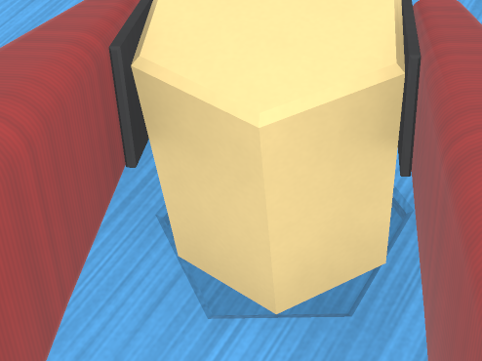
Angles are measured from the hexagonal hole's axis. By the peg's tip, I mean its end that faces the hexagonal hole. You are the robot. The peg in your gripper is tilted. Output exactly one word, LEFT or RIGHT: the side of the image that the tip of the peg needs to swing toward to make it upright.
RIGHT
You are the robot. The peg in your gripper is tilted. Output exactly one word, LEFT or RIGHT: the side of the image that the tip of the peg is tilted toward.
LEFT
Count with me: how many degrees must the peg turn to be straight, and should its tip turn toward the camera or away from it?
2 degrees, away from the camera.
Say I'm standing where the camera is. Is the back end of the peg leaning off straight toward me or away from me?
Away
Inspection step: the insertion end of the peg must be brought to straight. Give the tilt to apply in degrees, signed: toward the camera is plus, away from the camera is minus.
-2°
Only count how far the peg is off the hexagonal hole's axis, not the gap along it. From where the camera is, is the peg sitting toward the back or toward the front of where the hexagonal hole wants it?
front
